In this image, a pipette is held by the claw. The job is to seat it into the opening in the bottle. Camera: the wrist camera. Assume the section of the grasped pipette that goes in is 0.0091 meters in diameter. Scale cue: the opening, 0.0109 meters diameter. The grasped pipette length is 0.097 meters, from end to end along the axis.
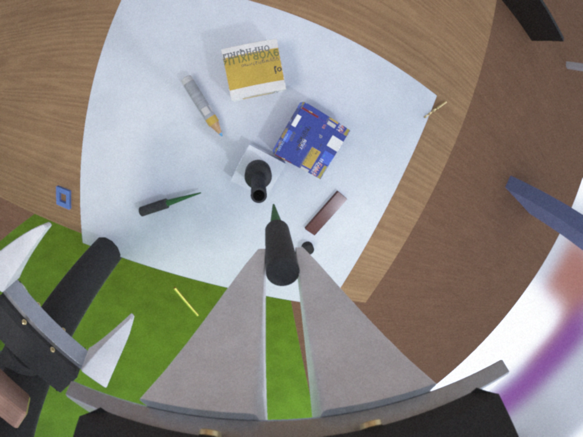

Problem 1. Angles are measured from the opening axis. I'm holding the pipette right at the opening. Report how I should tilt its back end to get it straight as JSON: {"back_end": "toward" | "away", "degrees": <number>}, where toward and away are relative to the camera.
{"back_end": "away", "degrees": 7}
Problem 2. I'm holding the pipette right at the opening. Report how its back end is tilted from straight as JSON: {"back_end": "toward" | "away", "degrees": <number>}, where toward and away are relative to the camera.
{"back_end": "toward", "degrees": 7}
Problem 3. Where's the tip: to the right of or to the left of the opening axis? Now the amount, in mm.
11.5 mm right
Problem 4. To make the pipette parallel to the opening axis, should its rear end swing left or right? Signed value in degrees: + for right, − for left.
+1
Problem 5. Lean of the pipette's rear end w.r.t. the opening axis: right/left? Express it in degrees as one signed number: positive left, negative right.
+1
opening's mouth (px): (258, 195)
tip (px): (273, 204)
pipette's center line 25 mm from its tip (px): (275, 215)
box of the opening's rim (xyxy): [252, 189, 264, 201]
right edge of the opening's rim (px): (264, 194)
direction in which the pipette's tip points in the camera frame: [-0.11, -0.34, 0.93]
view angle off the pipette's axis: 17 degrees
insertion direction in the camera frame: [-0.14, -0.44, 0.89]
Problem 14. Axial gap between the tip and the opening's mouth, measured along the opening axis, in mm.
Hard to tell from this far: roughly 23 to 45 mm. A closer look would help.
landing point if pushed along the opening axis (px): (271, 190)
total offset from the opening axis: 11.9 mm
